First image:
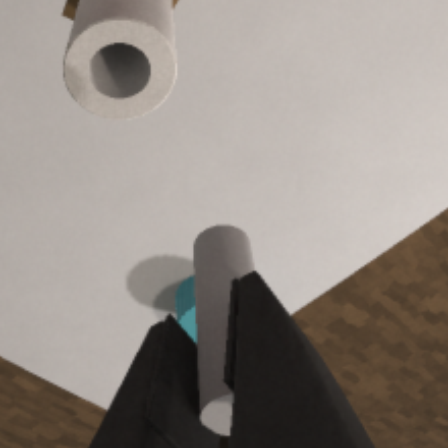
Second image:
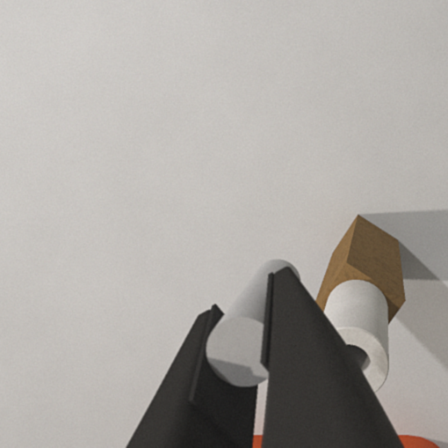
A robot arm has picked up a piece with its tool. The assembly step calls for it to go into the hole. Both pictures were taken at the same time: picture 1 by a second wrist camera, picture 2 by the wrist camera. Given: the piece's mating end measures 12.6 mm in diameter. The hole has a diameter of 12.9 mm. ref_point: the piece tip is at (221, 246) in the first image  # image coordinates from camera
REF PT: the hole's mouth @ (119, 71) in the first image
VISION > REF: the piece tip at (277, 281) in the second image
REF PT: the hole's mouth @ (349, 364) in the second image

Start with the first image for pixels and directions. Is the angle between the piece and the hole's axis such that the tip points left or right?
right

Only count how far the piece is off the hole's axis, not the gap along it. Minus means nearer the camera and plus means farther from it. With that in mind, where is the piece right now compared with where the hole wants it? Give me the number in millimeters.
+31.1 mm

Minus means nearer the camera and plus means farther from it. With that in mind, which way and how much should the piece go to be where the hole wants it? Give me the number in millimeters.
-31.1 mm

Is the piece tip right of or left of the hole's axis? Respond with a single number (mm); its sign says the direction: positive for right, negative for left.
+18.7

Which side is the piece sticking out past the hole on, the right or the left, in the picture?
right
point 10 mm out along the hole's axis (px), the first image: (117, 95)
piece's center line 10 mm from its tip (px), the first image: (225, 280)
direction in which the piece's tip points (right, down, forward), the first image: [-0.15, -0.62, 0.77]
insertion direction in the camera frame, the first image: [-0.18, -0.62, 0.76]
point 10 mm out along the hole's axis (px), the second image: (347, 380)
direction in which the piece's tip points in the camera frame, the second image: [0.09, -0.18, 0.98]
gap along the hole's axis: 20.7 mm
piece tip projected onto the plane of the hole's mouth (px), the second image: (291, 259)
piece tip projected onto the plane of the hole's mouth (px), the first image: (212, 186)
